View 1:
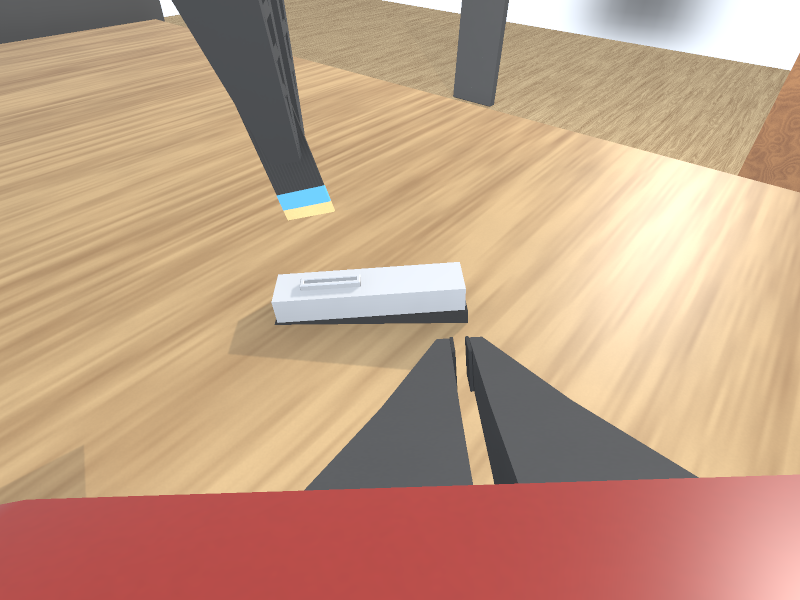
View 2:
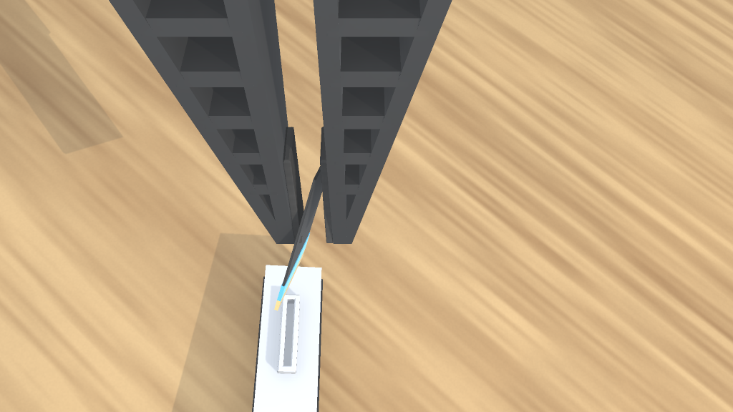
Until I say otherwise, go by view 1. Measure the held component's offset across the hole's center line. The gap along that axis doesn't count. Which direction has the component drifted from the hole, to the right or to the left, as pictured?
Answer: It has drifted to the left.
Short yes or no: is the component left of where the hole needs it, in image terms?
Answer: Yes
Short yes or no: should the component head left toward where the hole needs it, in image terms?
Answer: No
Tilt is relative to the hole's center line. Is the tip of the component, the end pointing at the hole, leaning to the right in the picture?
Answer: Yes
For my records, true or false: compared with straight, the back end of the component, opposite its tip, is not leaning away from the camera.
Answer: False
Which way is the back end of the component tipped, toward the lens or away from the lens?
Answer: Away from the lens
